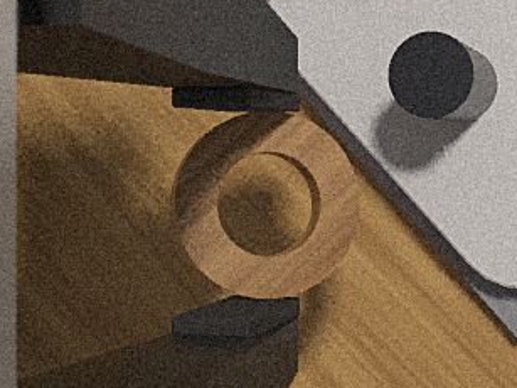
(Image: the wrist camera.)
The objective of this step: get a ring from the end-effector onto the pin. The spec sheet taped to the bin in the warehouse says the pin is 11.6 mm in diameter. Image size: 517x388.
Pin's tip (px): (430, 74)
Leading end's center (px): (262, 205)
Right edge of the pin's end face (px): (473, 74)
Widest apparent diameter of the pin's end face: 88 px
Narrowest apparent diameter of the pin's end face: 85 px
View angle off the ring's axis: 12°
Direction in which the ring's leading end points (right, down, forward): [-0.33, 0.07, 0.94]
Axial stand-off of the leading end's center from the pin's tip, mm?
Can't tell exactly from nearly end-on: about 11 to 27 mm. A side view would settle it.
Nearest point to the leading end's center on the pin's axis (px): (405, 66)
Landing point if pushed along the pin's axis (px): (301, 199)
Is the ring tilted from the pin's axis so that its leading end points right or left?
Left
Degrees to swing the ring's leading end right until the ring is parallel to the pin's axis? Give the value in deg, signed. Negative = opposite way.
31
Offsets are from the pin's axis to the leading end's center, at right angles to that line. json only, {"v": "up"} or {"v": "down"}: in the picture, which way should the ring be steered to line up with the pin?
{"v": "up"}
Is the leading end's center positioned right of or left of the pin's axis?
Left
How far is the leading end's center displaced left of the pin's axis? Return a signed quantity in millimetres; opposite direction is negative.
18
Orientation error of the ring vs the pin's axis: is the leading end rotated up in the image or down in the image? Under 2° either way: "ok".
Down
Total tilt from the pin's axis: 31°
